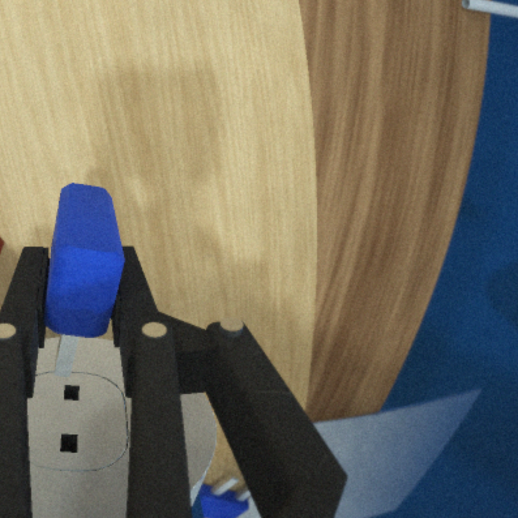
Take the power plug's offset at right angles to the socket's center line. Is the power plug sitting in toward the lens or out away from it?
out
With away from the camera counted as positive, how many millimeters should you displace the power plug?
-3 mm
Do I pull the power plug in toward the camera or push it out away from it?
Pull it in toward the camera, 3 mm.
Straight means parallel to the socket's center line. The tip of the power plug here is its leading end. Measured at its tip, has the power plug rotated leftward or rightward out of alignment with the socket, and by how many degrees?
Leftward, 6°
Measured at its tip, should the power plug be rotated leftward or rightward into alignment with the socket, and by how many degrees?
Rightward, 6°
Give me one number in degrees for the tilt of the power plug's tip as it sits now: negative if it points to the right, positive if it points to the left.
+6°
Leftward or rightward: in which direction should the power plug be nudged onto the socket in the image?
Rightward
